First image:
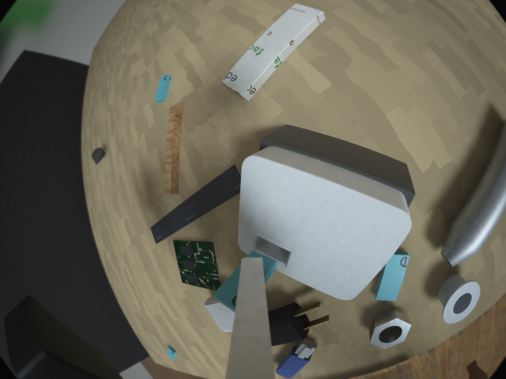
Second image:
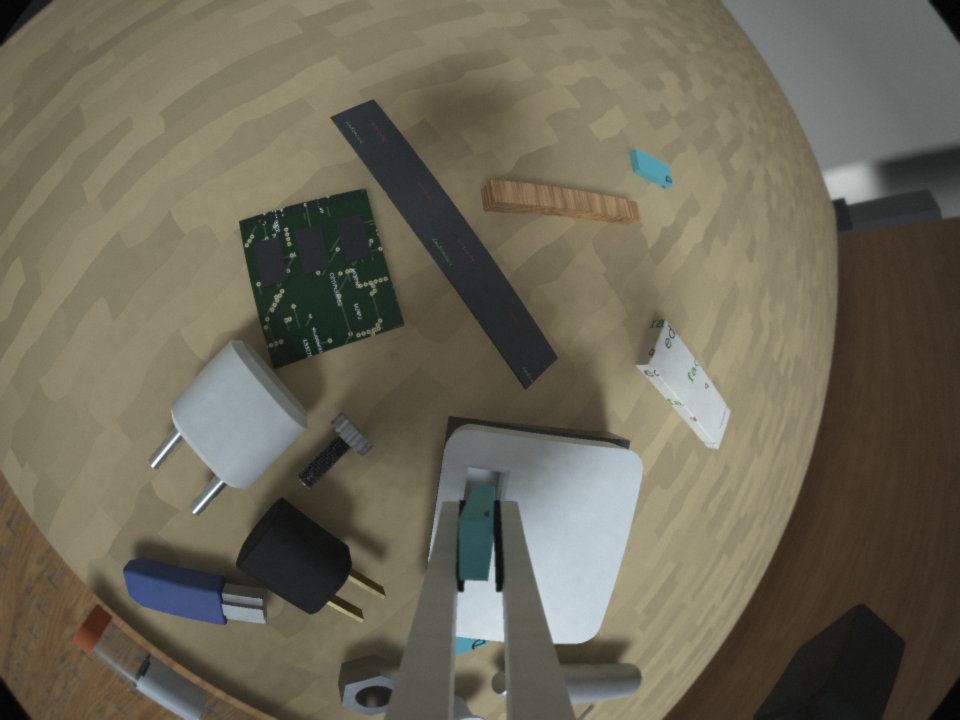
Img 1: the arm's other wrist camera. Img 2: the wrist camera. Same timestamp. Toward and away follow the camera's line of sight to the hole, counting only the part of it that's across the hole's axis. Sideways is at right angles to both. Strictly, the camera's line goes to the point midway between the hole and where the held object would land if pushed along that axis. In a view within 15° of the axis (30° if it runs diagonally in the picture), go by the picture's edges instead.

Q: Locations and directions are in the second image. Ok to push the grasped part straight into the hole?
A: No. Swing the grasped part's tail end 5 degrees right and 3 degrees away from the camera, pivoting on its tip. Turn it 9 degrees clockwise, as seen from its tail end. Then push it straight in.
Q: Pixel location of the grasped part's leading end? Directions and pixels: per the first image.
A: (264, 258)
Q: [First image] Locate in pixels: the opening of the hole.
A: (270, 251)
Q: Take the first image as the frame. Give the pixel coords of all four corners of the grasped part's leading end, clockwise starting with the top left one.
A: (253, 249), (276, 260), (276, 267), (254, 256)
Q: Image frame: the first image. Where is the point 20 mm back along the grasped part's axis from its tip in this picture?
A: (241, 286)
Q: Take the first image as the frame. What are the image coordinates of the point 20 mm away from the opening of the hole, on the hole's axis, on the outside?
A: (250, 277)
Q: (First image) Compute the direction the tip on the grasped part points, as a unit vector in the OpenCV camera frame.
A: [0.57, -0.47, 0.67]
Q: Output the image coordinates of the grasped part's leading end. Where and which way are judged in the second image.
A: (484, 508)
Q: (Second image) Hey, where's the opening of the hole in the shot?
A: (481, 501)
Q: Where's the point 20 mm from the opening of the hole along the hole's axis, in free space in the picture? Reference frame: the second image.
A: (482, 525)
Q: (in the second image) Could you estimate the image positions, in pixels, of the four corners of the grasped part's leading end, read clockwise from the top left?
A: (474, 485), (495, 485), (494, 531), (474, 531)
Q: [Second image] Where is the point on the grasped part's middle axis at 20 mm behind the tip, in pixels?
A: (478, 532)
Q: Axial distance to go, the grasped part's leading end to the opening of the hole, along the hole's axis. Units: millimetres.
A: 6.6 mm
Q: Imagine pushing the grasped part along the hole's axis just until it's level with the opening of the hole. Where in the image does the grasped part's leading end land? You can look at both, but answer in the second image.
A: (484, 502)
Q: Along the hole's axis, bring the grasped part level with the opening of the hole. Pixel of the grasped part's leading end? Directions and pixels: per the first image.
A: (270, 250)
